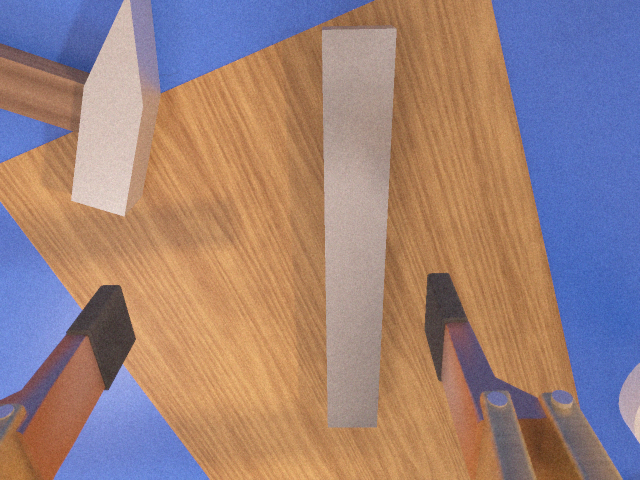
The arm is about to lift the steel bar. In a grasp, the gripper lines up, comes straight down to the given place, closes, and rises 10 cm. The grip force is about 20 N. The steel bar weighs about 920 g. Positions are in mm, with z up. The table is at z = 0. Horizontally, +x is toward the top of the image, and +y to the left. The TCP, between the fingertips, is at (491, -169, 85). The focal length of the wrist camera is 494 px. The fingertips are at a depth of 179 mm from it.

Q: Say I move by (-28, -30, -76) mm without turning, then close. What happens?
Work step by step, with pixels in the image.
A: Open fingertips: (246, 271) and (453, 263)
Their height above the table: 9 mm
Way in: clear.
The fingers overlap it by 9 mm from their tips.
Width at the pads: 30 mm
Once gripped, the pads press on it head-on.
Weight: about 920 g
Center of mass: (354, 260), 4 mm horizontally from the middle of where it's gripped
The pads can hold that.
Answer: It's held firmly, and lifts cleanly.

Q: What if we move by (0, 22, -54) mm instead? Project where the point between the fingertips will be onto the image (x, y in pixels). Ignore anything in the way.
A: (239, 239)

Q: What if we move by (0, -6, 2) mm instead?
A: (290, 311)
